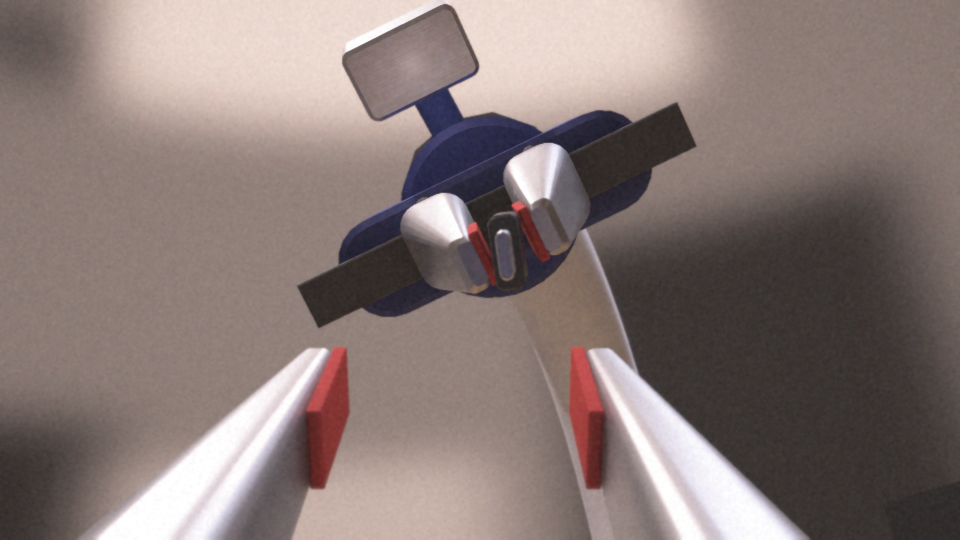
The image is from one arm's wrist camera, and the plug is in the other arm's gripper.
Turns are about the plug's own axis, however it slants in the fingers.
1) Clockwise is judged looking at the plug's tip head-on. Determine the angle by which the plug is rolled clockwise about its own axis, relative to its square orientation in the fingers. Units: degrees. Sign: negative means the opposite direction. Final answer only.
18
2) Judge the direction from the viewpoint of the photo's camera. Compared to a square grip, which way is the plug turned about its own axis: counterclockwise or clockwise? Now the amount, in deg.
18° clockwise
